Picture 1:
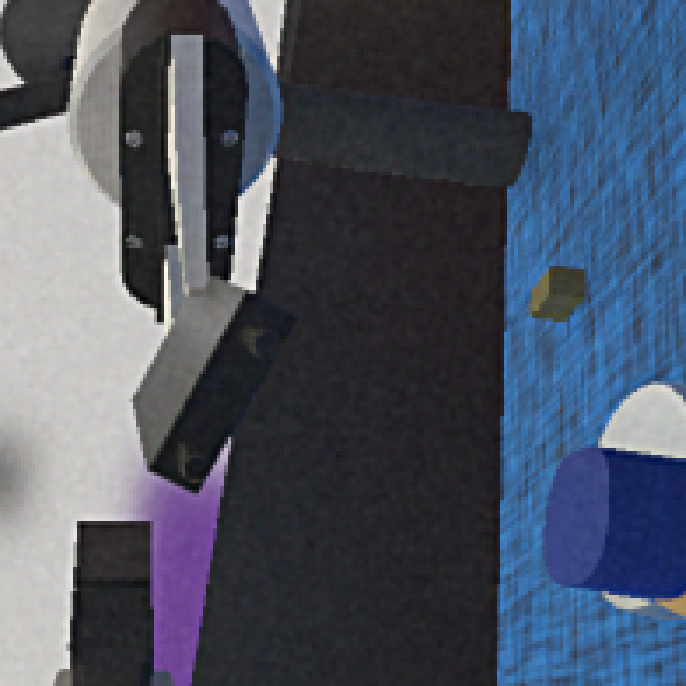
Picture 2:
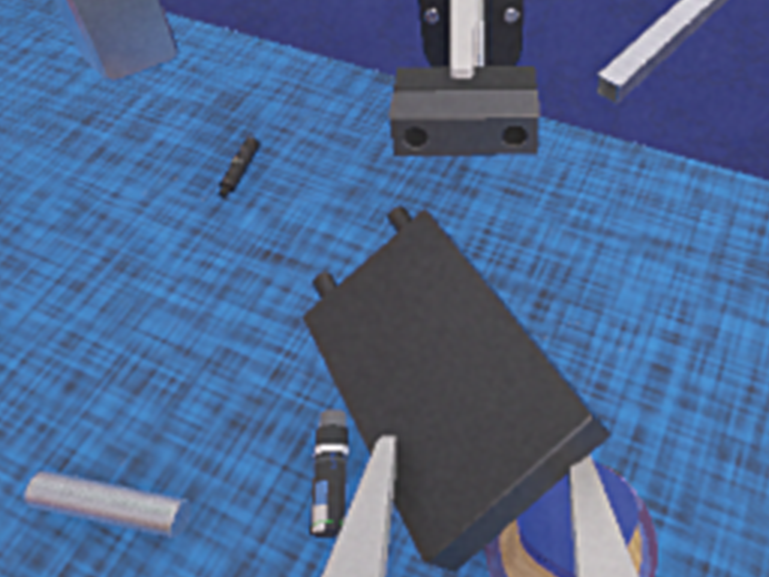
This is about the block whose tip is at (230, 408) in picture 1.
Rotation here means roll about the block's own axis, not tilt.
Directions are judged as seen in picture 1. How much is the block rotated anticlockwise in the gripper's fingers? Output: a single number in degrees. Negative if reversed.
-29
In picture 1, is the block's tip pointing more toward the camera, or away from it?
Toward
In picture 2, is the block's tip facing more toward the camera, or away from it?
Away
